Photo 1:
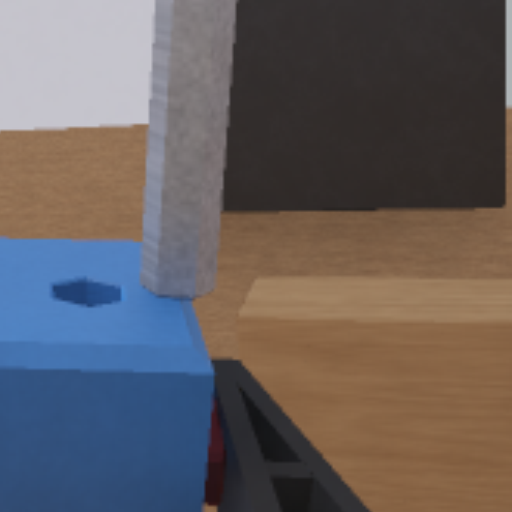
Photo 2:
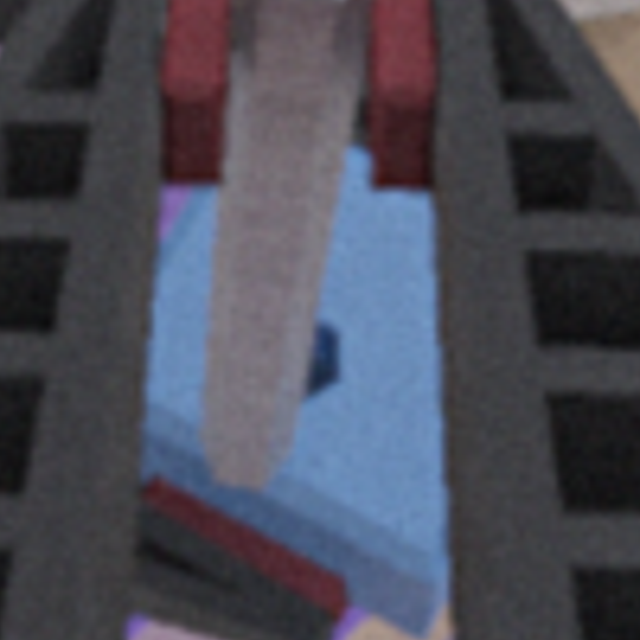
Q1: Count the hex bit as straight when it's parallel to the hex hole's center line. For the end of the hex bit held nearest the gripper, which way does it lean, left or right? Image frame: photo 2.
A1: right
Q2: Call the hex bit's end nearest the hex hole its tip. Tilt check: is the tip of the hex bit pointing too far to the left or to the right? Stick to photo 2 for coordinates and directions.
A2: left
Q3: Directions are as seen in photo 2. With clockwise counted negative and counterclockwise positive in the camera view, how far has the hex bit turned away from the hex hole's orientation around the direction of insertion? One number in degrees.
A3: +20°
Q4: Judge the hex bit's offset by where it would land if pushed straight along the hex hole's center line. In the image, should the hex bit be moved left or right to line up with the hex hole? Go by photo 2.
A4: Right
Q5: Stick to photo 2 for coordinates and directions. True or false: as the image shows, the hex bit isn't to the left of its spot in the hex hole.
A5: False
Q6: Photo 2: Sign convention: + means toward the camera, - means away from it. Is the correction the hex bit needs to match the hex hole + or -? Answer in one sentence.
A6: The correction is -.
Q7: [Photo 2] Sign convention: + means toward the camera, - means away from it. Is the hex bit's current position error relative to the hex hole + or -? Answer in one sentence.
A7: The error is +.
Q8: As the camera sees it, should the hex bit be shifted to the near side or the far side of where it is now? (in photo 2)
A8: the far side
